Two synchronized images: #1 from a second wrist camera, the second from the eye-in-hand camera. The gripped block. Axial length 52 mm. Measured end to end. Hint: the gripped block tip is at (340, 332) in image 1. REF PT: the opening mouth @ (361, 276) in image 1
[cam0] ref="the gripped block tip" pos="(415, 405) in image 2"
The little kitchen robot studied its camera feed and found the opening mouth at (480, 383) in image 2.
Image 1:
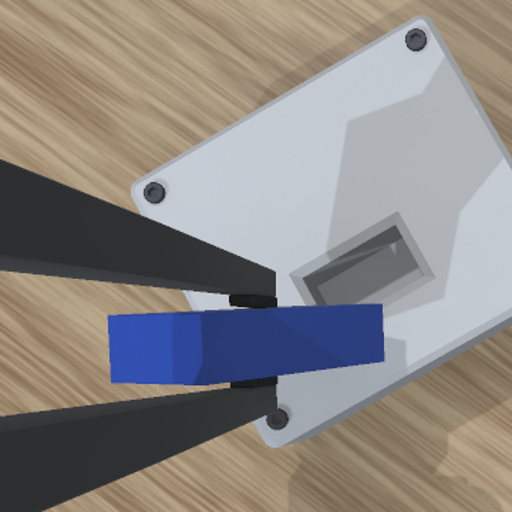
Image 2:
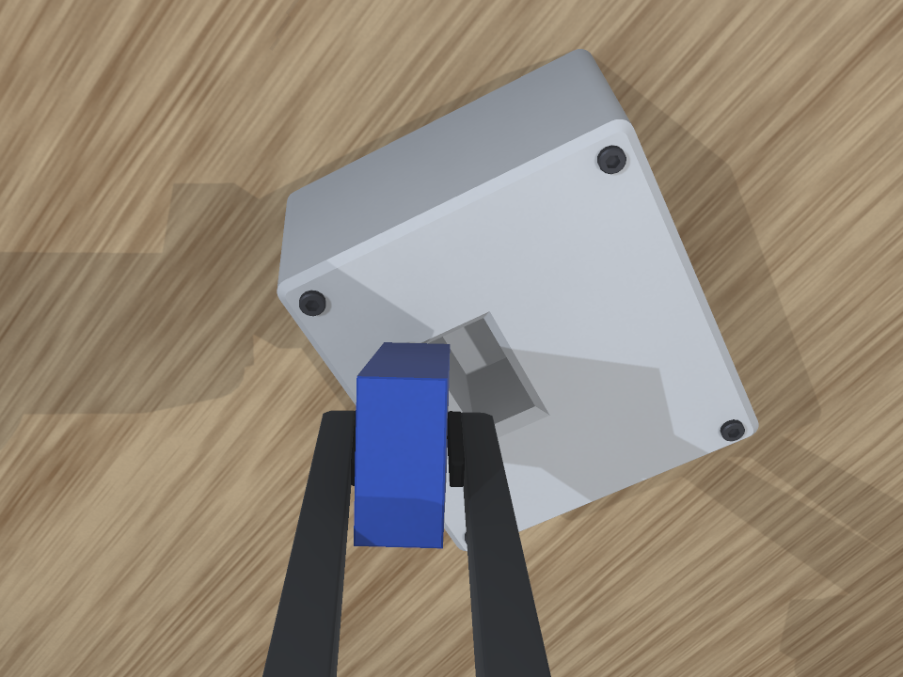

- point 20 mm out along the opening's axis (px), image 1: (348, 265)
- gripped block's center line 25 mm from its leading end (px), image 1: (260, 339)
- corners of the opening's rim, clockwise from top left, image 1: (300, 277), (394, 223), (423, 274), (329, 328)
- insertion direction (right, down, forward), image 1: [0.09, 0.05, 0.99]
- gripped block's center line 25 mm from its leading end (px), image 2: (409, 428)
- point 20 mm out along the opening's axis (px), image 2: (492, 450)
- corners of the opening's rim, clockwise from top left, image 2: (421, 352), (484, 323), (536, 412), (476, 438)
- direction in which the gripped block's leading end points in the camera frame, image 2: [0.01, -0.08, 1.00]
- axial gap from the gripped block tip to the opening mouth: 0.0109 m
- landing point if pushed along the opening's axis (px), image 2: (412, 370)
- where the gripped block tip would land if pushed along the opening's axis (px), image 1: (347, 335)
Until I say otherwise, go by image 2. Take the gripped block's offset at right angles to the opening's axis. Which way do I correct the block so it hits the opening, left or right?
right
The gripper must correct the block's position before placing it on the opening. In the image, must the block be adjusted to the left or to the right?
To the right
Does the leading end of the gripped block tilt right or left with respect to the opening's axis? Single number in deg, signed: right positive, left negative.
1
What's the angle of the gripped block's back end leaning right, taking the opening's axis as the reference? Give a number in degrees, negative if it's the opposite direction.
-1
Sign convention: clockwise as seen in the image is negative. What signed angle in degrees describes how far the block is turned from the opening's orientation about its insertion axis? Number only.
-29
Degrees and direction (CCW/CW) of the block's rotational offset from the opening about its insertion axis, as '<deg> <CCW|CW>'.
29 CW
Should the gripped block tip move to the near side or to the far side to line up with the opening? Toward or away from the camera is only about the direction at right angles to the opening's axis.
far side
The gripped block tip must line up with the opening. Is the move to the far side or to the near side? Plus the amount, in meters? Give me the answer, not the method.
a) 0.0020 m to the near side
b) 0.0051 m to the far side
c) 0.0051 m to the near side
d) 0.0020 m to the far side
b
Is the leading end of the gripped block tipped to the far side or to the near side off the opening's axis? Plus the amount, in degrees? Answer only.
30° to the far side
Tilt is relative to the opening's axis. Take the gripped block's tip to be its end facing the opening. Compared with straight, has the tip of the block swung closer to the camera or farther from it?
farther
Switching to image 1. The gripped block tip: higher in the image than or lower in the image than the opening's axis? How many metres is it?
0.0132 m lower
